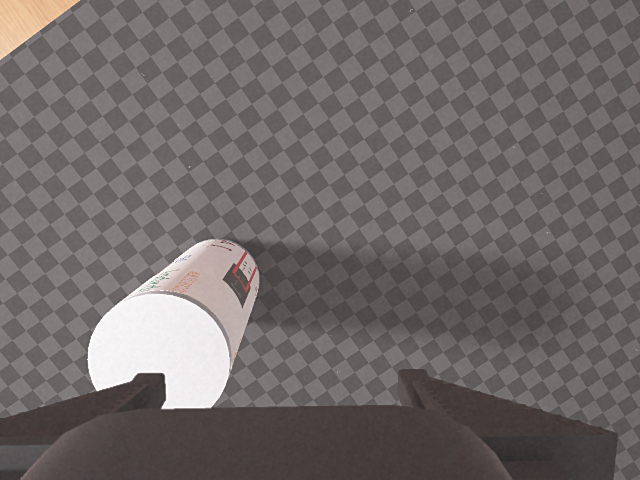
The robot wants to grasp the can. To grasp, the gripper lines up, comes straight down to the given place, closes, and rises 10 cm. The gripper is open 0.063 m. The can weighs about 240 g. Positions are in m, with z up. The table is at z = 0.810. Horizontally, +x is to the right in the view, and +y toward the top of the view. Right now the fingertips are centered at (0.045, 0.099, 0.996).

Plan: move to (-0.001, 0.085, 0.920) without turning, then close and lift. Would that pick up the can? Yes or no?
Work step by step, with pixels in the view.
Open fingertips: (105, 340) and (255, 338)
Their height above the table: 0.110 m
Way in: clear.
The fingers overlap it by 0.024 m from their tips.
Width at the pads: 0.052 m
Once gripped, the pads press on it head-on.
Weight: about 240 g
Center of mass: (196, 309), 0.000 m horizontally from the middle of where it's gripped
The pads can hold that.
Answer: Yes

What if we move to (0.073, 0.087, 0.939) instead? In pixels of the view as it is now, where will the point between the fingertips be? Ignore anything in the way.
(358, 348)
